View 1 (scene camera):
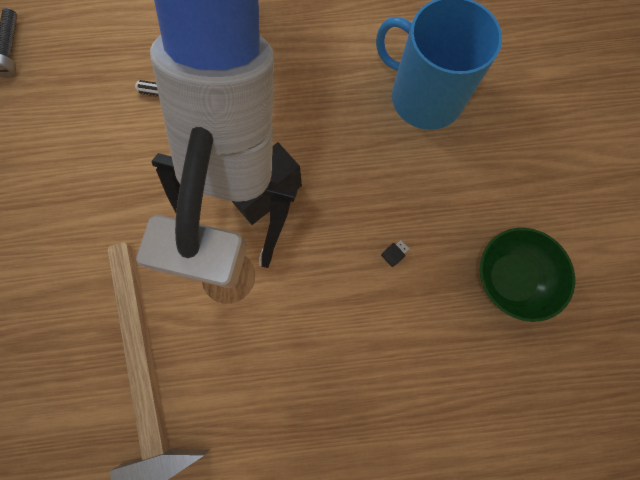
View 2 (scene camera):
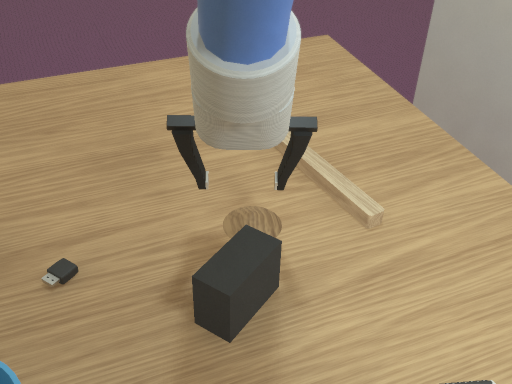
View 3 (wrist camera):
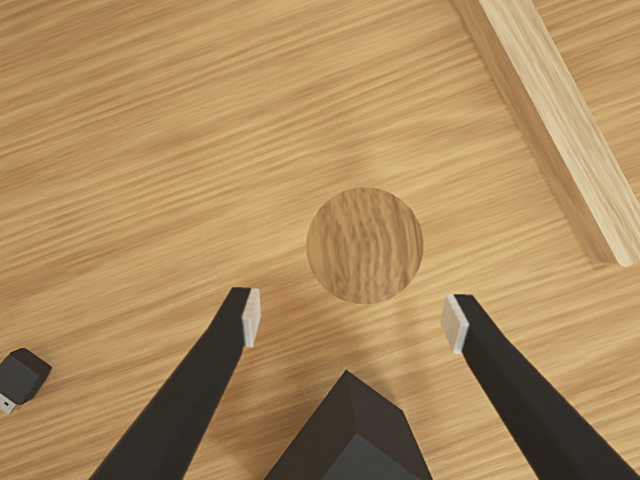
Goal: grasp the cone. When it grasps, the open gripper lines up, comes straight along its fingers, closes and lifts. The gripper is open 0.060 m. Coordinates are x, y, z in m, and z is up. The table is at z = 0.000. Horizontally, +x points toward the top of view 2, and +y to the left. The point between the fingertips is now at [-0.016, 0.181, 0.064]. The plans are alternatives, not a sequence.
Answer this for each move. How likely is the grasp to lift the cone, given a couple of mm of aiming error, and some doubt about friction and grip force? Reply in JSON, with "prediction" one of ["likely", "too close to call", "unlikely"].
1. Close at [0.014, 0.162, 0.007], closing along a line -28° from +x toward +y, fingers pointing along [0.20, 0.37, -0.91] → {"prediction": "unlikely"}
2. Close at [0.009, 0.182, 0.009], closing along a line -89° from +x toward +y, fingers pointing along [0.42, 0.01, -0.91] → {"prediction": "unlikely"}
